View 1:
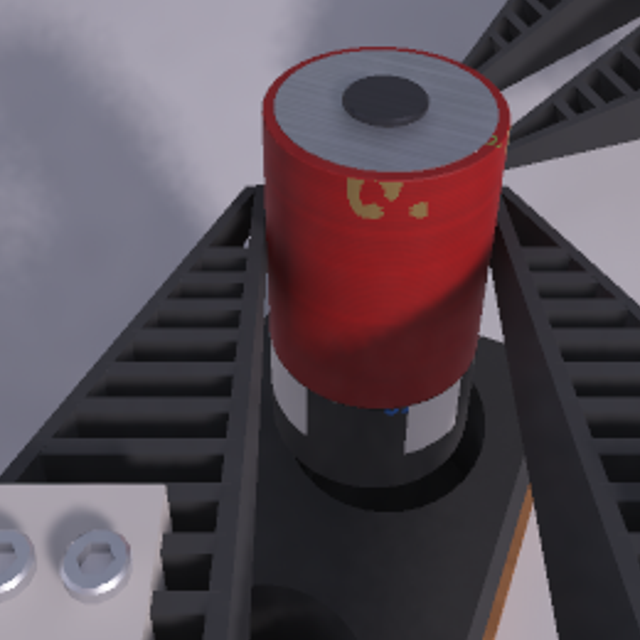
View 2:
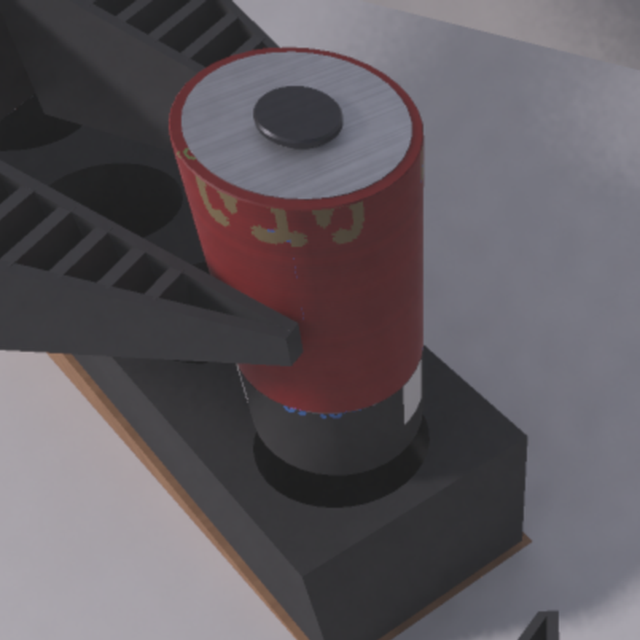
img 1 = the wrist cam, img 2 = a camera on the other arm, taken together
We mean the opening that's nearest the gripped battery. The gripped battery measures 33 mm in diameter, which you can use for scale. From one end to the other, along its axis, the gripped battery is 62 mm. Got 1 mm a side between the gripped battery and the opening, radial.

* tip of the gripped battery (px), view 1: [369, 404]
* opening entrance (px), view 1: [385, 416]
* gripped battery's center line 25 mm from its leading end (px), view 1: [374, 299]
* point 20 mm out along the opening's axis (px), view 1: [382, 349]
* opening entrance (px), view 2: [342, 439]
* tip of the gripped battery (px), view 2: [339, 406]
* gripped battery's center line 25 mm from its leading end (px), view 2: [326, 315]
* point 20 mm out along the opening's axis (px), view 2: [326, 364]
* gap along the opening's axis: 6.3 mm
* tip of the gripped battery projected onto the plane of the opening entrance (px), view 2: [343, 428]
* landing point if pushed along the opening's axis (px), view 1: [370, 424]
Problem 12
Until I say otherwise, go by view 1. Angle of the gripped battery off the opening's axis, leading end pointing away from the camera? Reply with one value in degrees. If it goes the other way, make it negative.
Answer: -7
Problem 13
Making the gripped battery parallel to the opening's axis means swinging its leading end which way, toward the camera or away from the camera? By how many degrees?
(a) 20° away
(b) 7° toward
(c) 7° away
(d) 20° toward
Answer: c
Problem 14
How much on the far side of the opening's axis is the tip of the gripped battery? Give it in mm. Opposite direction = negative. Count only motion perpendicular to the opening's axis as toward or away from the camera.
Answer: -1.4
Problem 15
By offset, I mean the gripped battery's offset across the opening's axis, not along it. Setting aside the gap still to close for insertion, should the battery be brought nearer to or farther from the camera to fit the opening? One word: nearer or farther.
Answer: farther
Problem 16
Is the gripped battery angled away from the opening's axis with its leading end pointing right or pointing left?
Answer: left
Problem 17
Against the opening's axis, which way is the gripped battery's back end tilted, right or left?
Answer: right
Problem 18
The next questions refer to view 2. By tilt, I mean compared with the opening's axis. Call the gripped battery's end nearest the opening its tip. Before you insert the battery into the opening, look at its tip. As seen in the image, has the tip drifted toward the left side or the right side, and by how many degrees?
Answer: The left side, 3 degrees
